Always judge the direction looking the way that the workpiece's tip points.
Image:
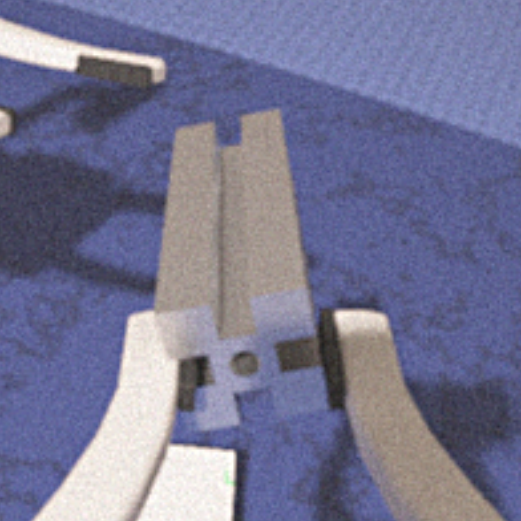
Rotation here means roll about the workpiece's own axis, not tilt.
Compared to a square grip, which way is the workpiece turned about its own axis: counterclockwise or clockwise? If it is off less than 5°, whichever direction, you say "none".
counterclockwise
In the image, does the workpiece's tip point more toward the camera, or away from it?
away
